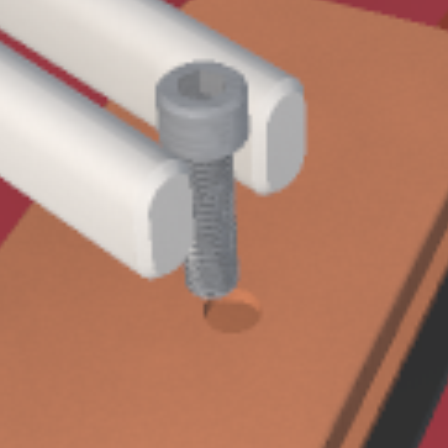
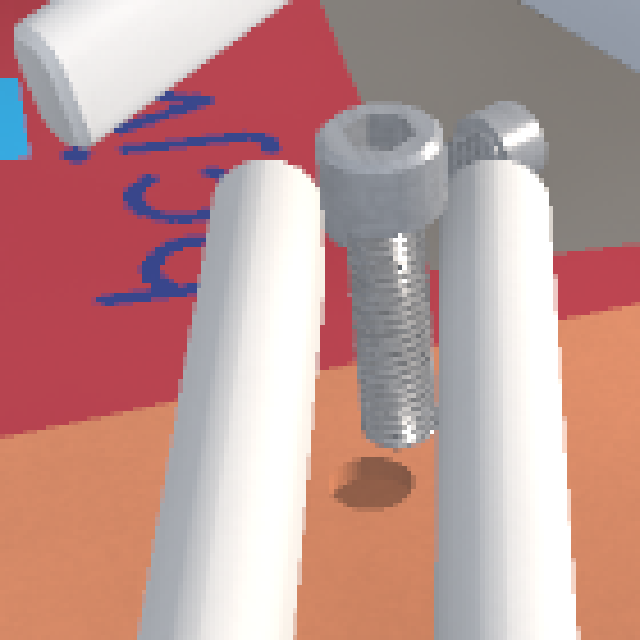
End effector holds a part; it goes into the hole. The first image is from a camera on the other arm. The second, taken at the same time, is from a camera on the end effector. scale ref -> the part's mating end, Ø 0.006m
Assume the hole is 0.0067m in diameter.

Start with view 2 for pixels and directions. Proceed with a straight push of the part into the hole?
No. Tilt the part's rear end 3° right and 3° away from the camera, pivoting on its tip. Move the part 2 mm left and 1 mm away from the camera. Then push it straight in.
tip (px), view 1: x=211, y=281
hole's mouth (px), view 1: x=232, y=310
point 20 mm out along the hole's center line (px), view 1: x=227, y=181
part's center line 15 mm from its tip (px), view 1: x=206, y=176
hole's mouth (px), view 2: x=371, y=483
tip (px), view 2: x=399, y=426
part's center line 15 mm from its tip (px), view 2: x=388, y=266
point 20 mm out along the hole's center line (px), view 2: x=367, y=267
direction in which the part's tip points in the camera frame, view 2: [0.04, 0.87, 0.48]
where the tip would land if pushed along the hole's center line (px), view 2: x=400, y=489
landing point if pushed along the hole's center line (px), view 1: x=213, y=318
